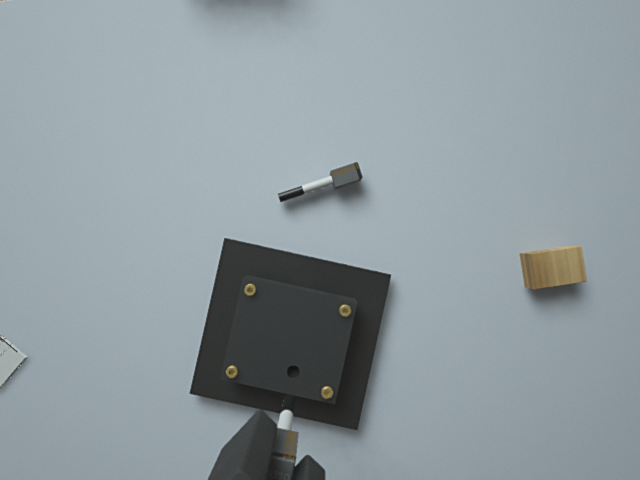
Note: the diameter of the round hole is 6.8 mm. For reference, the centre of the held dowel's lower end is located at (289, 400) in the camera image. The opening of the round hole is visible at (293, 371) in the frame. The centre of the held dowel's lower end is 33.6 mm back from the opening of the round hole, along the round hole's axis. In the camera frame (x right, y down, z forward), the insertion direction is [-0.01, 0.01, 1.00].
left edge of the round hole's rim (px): (286, 370)
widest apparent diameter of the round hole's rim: 13 px
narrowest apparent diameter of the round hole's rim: 13 px
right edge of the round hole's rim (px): (299, 372)
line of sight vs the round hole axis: 20°
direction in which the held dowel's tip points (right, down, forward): [-0.01, 0.01, 1.00]
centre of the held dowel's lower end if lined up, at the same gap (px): (288, 400)
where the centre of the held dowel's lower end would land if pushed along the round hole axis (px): (294, 371)
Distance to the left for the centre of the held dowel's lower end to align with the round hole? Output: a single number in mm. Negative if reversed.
0.6
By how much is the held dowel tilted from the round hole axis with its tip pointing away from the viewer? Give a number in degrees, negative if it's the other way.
0
